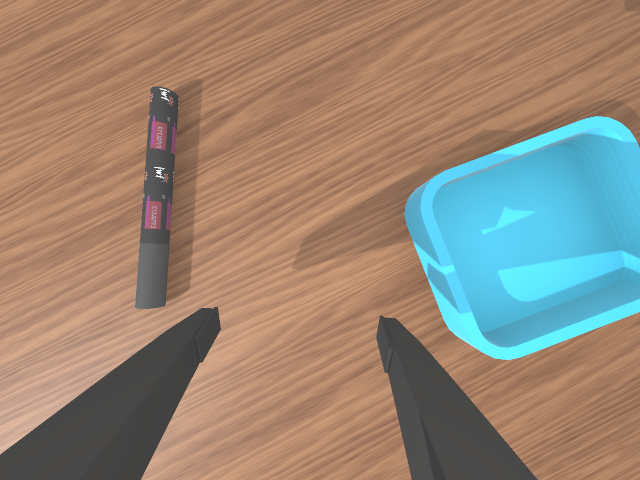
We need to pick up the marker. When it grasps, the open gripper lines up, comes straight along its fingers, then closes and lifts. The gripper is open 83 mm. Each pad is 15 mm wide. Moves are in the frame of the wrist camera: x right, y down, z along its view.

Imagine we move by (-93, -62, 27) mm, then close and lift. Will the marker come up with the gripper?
Yes

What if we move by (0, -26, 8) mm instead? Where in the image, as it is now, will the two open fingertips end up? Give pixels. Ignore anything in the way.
(225, 267) and (374, 275)

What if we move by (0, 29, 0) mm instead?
(220, 372) and (377, 381)

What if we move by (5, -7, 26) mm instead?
(243, 293) and (375, 300)

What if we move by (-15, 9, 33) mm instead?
(217, 316) and (343, 322)

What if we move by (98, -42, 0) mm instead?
(406, 238) and (565, 246)
